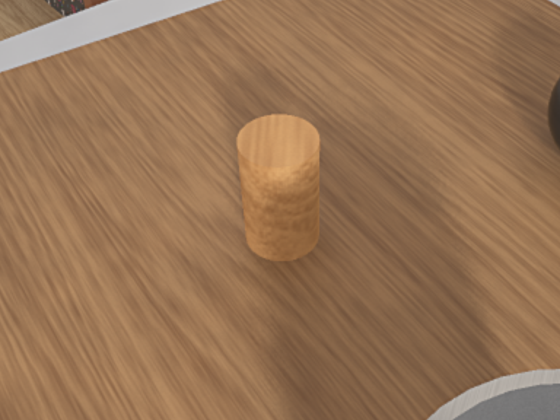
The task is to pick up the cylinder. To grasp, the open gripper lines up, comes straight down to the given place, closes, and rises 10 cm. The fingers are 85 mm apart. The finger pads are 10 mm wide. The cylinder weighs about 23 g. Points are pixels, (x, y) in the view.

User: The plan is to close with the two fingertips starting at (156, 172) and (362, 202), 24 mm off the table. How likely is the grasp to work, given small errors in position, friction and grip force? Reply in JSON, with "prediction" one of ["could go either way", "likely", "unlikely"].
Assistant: {"prediction": "likely"}
